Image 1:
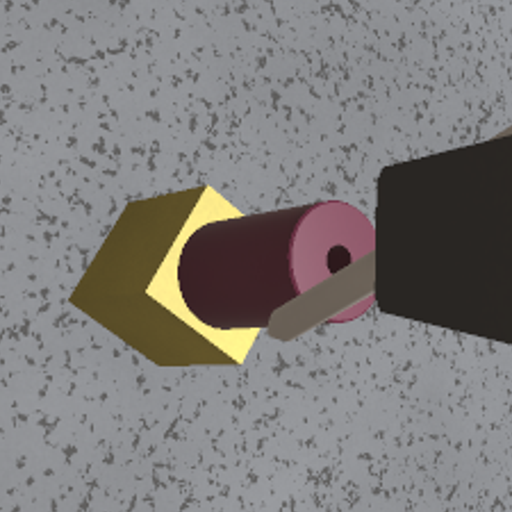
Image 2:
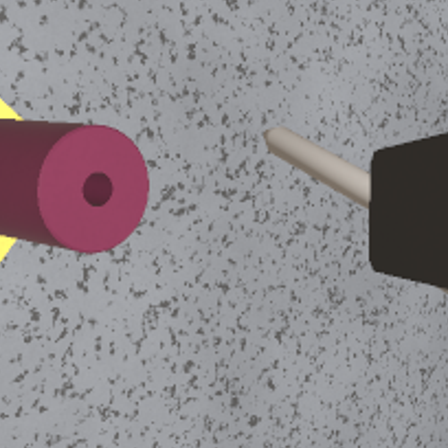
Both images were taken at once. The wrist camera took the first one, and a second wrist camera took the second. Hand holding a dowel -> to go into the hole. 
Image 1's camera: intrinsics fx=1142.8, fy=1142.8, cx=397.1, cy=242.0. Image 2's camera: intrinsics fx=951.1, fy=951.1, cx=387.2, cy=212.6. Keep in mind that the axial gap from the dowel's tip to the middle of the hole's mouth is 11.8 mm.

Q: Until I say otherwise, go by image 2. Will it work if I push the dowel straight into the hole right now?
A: Not yet. Swing the dowel's rear end 18° toward the top of the picture, pivoting on its tip. Shift the dowel 11 mm toward the bottom of the picture and 22 mm toward the viewer. Then slide it straight in.
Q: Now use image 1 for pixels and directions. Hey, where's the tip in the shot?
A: (272, 331)
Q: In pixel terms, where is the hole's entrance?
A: (339, 261)
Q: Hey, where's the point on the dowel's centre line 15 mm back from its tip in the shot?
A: (342, 290)
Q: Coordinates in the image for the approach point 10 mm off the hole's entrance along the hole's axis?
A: (382, 256)
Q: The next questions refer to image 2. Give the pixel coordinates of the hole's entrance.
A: (97, 189)
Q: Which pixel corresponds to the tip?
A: (267, 134)
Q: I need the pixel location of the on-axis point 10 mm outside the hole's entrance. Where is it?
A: (140, 195)
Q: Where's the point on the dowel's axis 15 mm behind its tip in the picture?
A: (330, 169)
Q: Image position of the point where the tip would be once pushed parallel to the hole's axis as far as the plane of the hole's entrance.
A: (217, 130)
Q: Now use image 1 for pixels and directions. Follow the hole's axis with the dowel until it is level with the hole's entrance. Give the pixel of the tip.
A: (221, 334)
